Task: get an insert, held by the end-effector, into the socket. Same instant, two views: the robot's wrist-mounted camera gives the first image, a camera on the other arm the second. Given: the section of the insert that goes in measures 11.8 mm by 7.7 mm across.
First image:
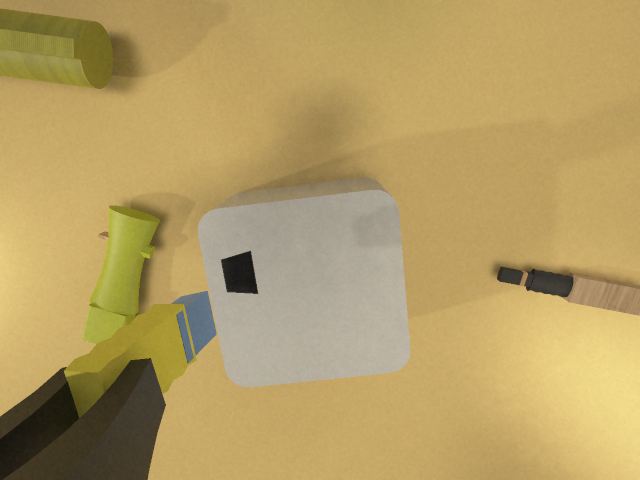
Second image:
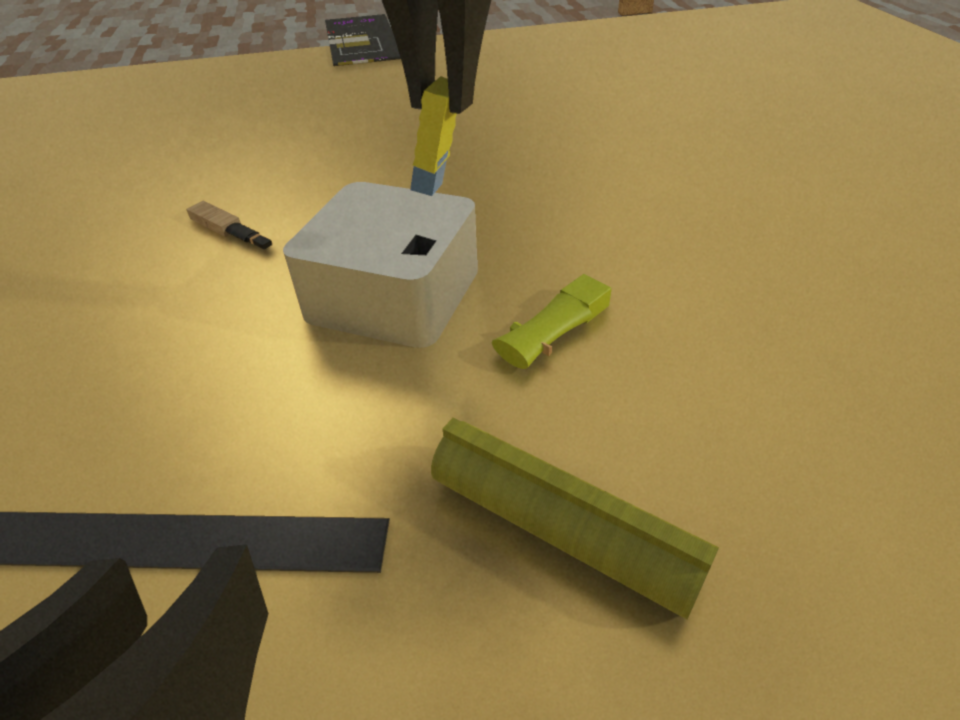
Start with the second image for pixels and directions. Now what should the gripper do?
Swing the insert's back end 13° left and 5° away from the camera, pivoting on its tip. Shift the insert 0.48 cm left and 0.17 cm away from the camera. Then guide it straight in.
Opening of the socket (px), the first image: (239, 274)
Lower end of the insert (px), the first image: (199, 312)
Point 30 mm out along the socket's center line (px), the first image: (213, 316)
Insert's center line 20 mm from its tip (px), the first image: (148, 355)
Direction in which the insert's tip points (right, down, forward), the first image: [0.25, -0.28, 0.93]
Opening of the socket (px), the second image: (419, 245)
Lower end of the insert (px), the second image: (427, 186)
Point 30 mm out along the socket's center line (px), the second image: (411, 171)
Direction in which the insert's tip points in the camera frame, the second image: [-0.21, 0.66, 0.72]
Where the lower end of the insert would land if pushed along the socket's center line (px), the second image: (433, 247)
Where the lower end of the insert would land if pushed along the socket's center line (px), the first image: (223, 278)
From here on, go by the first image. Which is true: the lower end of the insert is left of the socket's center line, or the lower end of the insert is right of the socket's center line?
Left
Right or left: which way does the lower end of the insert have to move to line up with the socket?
Right
